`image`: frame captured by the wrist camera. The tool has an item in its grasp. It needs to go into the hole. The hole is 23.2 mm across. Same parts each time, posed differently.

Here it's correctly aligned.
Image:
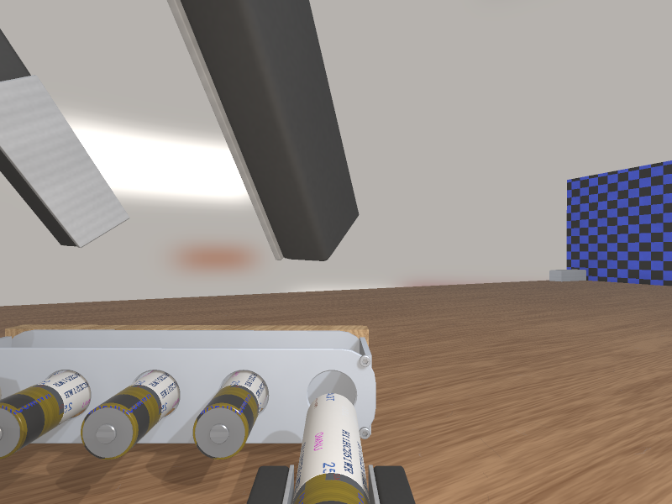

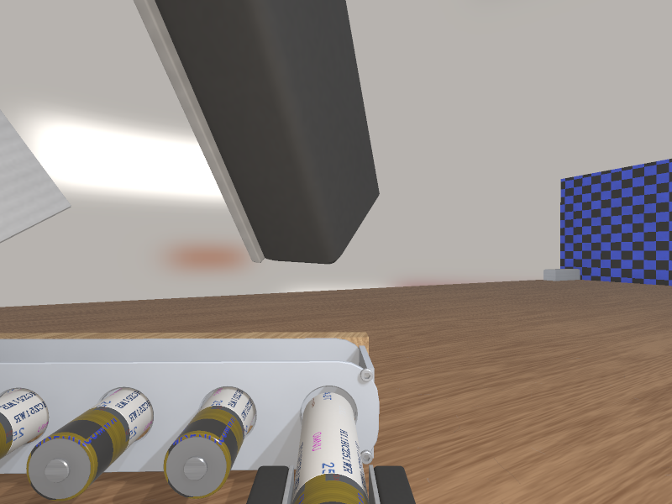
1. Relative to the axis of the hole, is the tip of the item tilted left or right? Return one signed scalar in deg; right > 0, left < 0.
-0.2
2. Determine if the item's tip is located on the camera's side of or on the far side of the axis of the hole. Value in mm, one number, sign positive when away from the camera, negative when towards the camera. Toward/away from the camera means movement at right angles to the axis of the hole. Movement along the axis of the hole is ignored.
0.0
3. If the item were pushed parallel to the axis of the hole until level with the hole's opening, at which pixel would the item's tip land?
[328, 414]

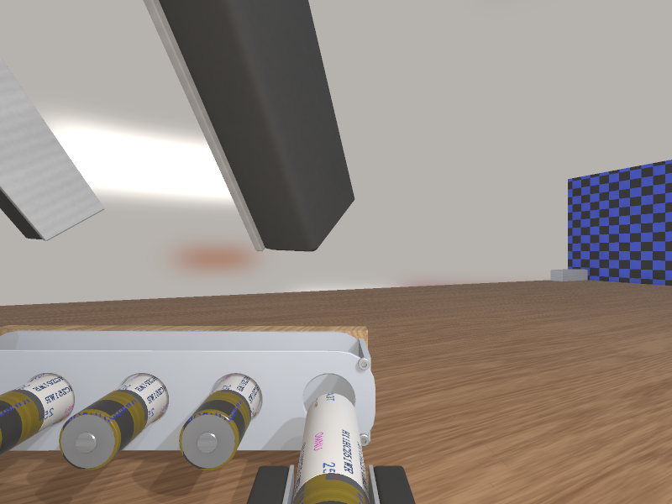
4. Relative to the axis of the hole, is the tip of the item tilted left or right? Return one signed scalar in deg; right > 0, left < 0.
0.0
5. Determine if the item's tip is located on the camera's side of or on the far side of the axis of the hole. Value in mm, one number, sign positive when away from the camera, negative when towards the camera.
1.4
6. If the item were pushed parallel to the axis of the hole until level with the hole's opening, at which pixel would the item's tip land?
[331, 403]

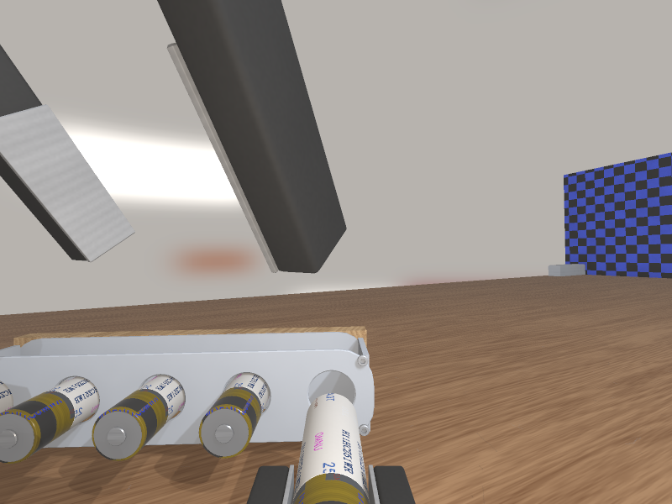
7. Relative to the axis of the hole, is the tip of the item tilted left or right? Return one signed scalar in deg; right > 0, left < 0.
0.0
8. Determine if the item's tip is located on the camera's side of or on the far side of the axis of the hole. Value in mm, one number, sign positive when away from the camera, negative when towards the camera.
-2.2
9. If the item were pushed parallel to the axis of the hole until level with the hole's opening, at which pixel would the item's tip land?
[331, 390]

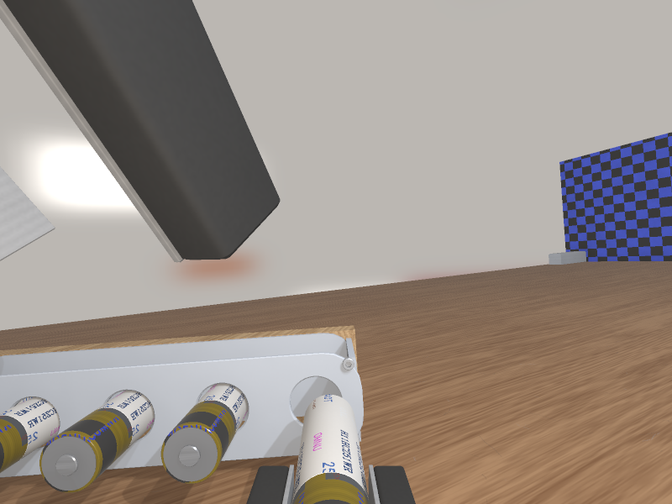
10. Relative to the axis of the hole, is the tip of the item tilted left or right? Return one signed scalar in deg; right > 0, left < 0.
-0.9
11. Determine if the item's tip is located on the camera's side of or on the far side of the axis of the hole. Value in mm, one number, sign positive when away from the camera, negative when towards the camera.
0.9
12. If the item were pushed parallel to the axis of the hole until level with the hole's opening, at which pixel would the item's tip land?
[329, 405]

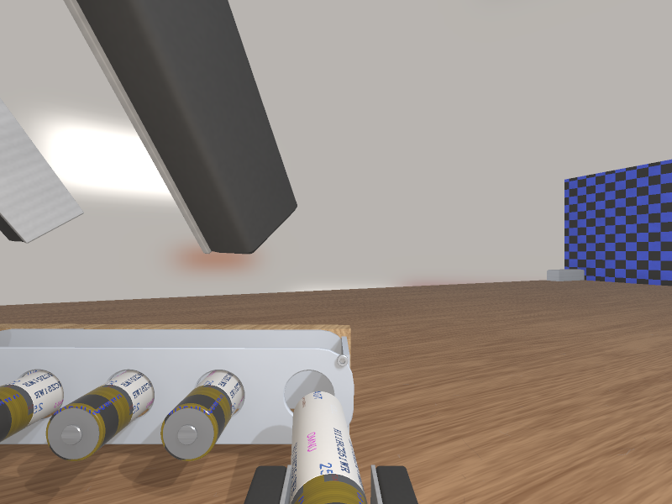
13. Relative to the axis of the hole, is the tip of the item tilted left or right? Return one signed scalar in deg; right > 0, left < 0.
-5.7
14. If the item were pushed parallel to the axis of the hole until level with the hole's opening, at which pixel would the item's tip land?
[320, 395]

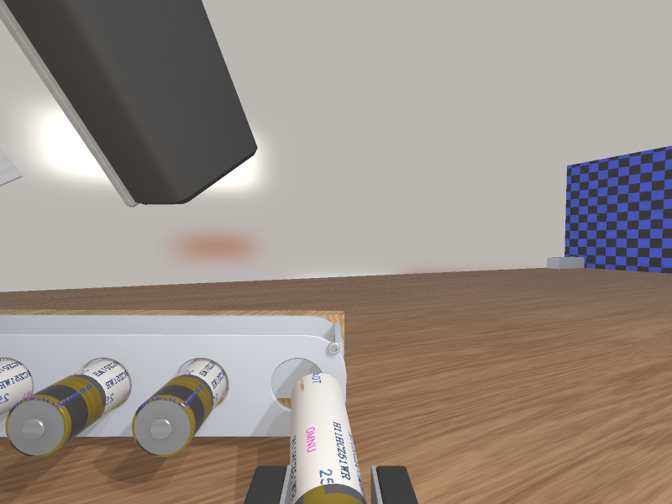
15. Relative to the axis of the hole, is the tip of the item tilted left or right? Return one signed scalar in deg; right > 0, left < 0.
-7.9
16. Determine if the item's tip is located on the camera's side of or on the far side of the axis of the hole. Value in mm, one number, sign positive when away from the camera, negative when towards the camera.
-1.5
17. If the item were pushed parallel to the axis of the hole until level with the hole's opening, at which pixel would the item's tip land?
[317, 385]

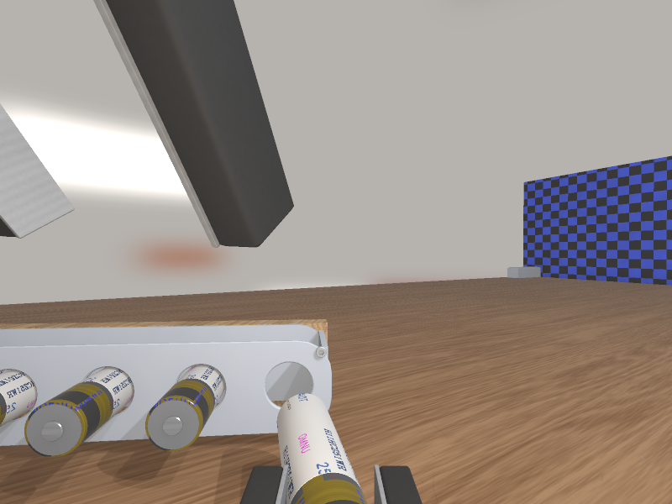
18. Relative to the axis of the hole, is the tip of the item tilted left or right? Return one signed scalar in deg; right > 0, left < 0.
-7.4
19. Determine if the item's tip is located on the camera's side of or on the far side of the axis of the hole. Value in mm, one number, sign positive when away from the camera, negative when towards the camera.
1.7
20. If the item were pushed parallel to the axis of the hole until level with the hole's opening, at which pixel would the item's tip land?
[302, 389]
